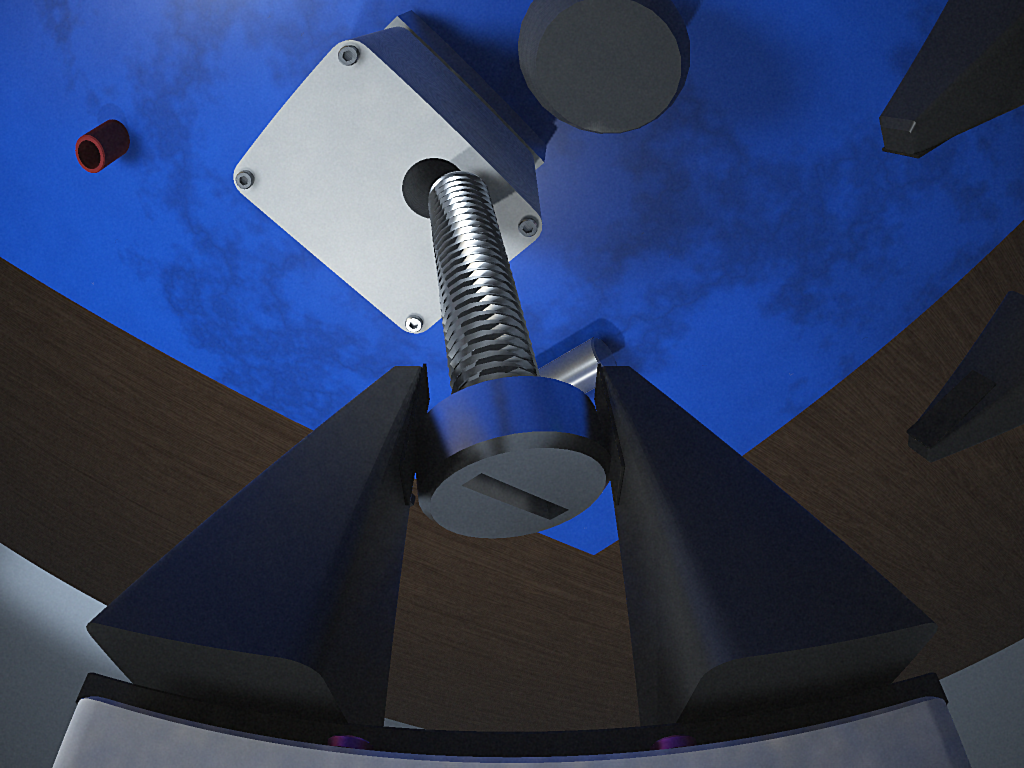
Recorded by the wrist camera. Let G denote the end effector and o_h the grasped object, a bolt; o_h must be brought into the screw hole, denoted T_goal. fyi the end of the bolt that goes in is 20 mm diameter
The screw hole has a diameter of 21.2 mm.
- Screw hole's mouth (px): (434, 189)
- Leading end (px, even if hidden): (458, 196)
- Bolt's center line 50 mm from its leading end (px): (478, 297)
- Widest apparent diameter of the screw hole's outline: 65 px
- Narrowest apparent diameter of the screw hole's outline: 61 px
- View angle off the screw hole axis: 20 degrees
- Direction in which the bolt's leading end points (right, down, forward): [-0.17, -0.76, 0.63]
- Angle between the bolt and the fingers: 19 degrees
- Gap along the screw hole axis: 2.6 mm
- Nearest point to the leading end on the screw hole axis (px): (433, 191)
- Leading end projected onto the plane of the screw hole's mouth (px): (459, 193)

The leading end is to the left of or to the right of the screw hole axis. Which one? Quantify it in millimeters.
Right, 8.0 mm

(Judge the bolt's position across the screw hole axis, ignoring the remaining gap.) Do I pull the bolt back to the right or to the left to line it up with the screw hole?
left

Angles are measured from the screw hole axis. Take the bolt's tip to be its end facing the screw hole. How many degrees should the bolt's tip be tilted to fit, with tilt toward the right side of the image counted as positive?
13°

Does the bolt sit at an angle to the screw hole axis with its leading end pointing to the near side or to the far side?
Near side

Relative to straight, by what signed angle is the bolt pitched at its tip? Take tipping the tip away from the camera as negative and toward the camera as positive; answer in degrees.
+8°
